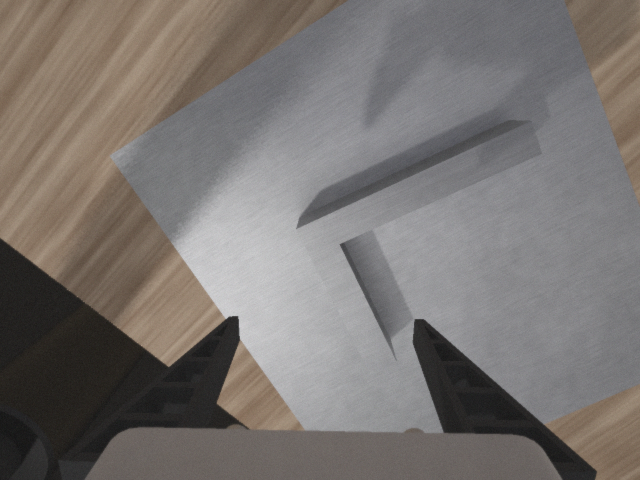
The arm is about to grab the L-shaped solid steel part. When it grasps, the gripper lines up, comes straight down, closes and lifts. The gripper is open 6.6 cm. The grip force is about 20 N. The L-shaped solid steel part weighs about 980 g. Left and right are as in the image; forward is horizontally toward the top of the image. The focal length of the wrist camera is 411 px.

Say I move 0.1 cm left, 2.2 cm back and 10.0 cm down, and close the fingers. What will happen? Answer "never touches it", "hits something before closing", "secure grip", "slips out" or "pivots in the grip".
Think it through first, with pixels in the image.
Open fingertips: [273, 279] and [378, 281]
Their height above the table: 1.8 cm
Way in: clear.
The fingers overlap it by 1.1 cm from their tips.
Width at the pads: 2.4 cm
Once gripped, the pads press on it about 20° from head-on.
Weight: about 980 g
Center of mass: [387, 234], 4.0 cm horizontally from the middle of where it's gripped
That's more twist than the pads can resist.
Answer: pivots in the grip

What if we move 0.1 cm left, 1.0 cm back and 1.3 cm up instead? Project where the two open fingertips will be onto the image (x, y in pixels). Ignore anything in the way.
[231, 371] and [417, 375]

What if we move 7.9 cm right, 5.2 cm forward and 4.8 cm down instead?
[429, 173] and [577, 174]

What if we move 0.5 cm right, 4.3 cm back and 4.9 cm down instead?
[272, 355] and [398, 357]

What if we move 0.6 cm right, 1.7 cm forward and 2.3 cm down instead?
[262, 266] and [419, 268]
